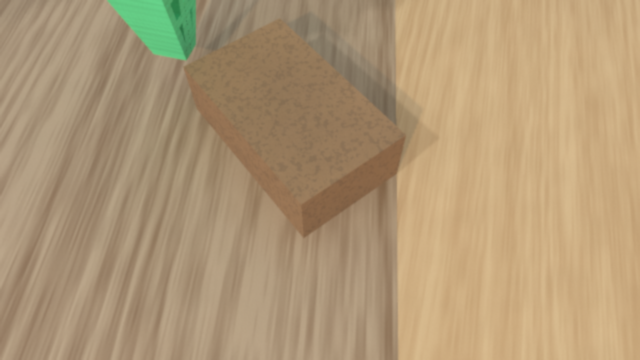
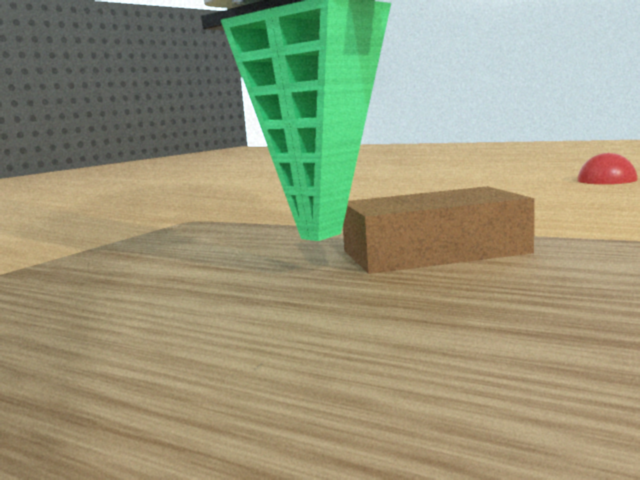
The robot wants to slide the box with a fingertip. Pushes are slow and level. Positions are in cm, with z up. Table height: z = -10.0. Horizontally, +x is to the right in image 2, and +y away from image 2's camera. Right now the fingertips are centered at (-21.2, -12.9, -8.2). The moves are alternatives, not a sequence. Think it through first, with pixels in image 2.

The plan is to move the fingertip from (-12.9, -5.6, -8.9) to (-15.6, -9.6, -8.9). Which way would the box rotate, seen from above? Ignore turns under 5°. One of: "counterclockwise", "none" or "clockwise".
Center of mass: (433, 226)
Path: (475, 208) to (439, 226)
Looking along the push, its line passes 0.1 cm left of the center of mass.
The fingertip meets that side 45° from head-on, so it slides along it, and the force ends up left of the center of mass.
That turns it clockwise.
Answer: clockwise

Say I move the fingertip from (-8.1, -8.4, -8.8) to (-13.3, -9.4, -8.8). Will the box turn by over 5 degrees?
Center of mass: (433, 226)
Path: (587, 208) to (487, 220)
The line of the push goes through the center of mass.
That leaves almost no lever to turn it.
Answer: No.

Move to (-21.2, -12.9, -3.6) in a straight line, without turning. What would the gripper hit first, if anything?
Path of the gripper's tip: (321, 236) to (312, 125)
Height above the table: 1.8 cm to 6.4 cm
Nothing is in the way.
Answer: Nothing

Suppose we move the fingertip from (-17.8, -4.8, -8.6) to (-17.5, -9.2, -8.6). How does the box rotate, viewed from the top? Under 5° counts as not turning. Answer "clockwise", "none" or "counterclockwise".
Center of mass: (433, 226)
Path: (383, 207) to (398, 221)
Looking along the push, its line passes 1.5 cm right of the center of mass.
Pushing on the right turns it counterclockwise.
Answer: counterclockwise

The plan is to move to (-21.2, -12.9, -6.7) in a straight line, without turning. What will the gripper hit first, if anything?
Path of the gripper's tip: (321, 236) to (318, 200)
Height above the table: 1.8 cm to 3.3 cm
Nothing is in the way.
Answer: Nothing

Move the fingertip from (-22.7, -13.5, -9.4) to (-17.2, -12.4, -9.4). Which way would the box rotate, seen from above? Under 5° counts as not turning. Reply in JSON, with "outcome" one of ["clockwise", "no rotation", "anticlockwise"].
Center of mass: (433, 226)
Path: (288, 269) to (416, 253)
Looking along the push, its line passes 2.2 cm right of the center of mass.
Pushing on the right turns it counterclockwise.
Answer: {"outcome": "anticlockwise"}

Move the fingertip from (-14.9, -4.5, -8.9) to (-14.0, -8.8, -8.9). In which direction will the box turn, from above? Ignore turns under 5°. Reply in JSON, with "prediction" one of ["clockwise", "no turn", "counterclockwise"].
Center of mass: (433, 226)
Path: (436, 208) to (469, 221)
Looking along the push, its line passes 2.1 cm left of the center of mass.
Pushing on the left turns it clockwise.
Answer: {"prediction": "clockwise"}
